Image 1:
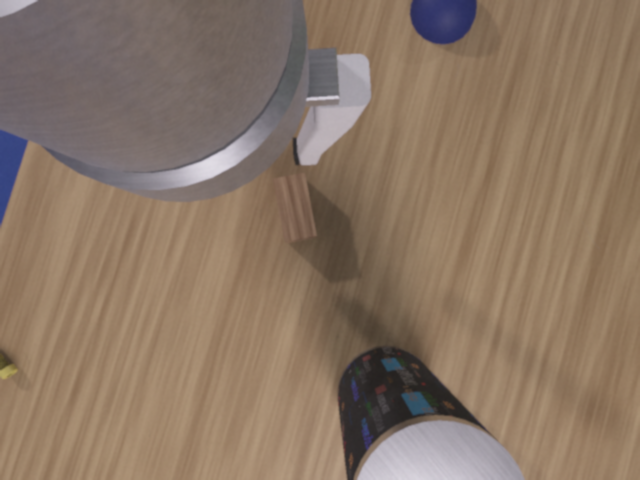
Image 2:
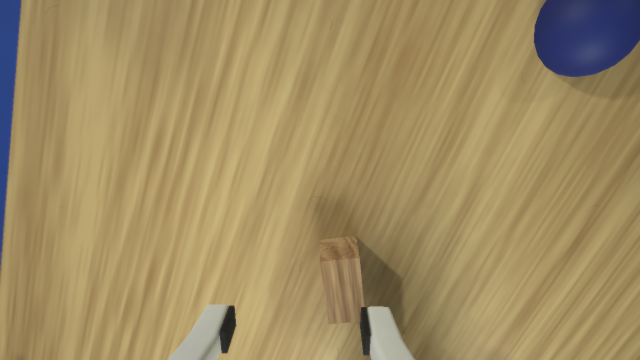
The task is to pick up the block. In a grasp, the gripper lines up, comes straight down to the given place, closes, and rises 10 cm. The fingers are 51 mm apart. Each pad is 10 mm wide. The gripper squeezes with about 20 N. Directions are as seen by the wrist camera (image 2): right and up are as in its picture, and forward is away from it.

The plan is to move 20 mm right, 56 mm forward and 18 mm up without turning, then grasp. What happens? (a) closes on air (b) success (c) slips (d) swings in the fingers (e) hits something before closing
b

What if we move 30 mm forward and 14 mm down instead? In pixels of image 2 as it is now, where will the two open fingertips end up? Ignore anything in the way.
(249, 322) and (353, 323)

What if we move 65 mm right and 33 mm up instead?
(394, 234) and (519, 235)

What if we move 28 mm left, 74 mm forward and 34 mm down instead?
(216, 327) and (300, 329)

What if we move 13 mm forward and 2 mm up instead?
(242, 300) and (357, 301)

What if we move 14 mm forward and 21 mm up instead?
(242, 256) and (356, 257)
